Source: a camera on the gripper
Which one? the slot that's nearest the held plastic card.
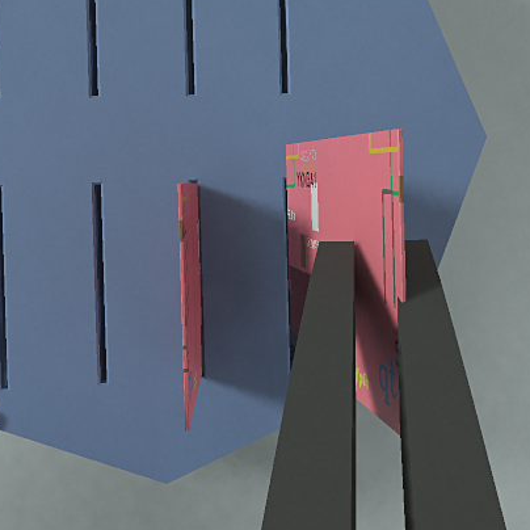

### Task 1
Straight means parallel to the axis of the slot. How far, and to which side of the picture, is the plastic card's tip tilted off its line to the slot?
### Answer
10° to the left
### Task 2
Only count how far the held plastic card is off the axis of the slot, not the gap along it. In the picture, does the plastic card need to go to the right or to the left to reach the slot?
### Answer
It needs to go to the right.
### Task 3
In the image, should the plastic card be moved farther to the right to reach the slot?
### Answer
Yes
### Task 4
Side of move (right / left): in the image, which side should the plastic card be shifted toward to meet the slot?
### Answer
Right
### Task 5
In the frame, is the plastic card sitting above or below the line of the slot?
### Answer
Above
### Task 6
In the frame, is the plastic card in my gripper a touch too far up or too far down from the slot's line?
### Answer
up
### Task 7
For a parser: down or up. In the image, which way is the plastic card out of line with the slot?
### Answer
up
